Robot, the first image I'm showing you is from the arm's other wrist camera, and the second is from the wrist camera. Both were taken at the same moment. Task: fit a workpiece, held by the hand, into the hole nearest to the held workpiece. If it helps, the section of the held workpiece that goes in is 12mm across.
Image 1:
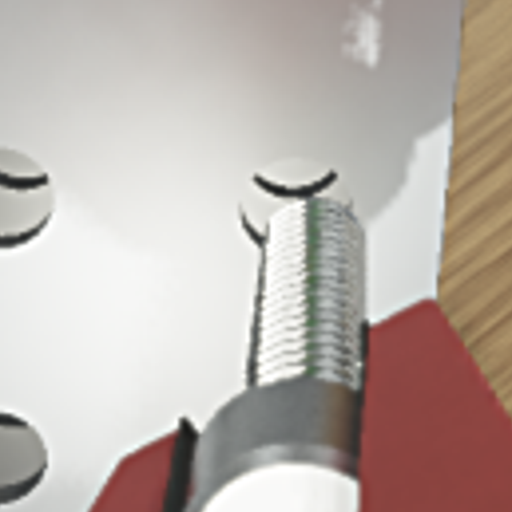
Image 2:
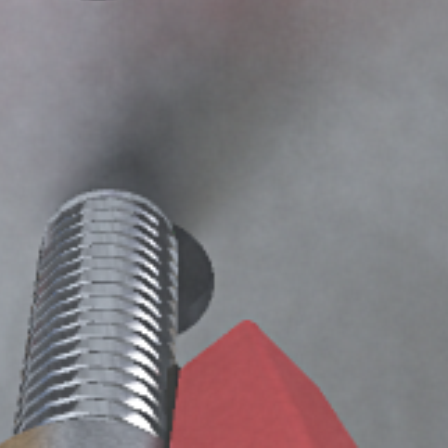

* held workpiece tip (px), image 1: (314, 241)
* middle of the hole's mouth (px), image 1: (295, 209)
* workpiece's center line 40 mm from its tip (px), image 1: (299, 482)
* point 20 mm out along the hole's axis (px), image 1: (297, 303)
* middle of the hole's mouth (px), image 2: (141, 280)
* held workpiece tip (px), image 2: (109, 248)
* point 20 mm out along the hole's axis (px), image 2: (122, 427)
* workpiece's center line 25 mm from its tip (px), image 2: (95, 423)
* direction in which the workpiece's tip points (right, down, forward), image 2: [-0.03, -0.26, 0.96]
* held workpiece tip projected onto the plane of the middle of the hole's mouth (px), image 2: (109, 245)
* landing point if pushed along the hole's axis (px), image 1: (314, 239)

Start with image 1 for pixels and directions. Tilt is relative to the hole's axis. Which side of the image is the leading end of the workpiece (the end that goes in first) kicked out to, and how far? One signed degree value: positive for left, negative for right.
-3.1°

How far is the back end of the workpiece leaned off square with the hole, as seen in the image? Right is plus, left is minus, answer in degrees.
-3.1°

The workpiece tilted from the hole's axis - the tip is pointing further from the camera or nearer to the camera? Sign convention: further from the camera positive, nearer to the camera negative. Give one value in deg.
-1.7

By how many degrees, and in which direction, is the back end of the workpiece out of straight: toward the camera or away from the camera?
1.7°, away from the camera

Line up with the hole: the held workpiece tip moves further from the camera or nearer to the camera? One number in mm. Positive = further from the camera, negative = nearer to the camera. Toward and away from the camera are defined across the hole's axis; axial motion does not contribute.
-4

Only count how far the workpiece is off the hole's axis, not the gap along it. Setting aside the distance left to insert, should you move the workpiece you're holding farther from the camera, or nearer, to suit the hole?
Nearer
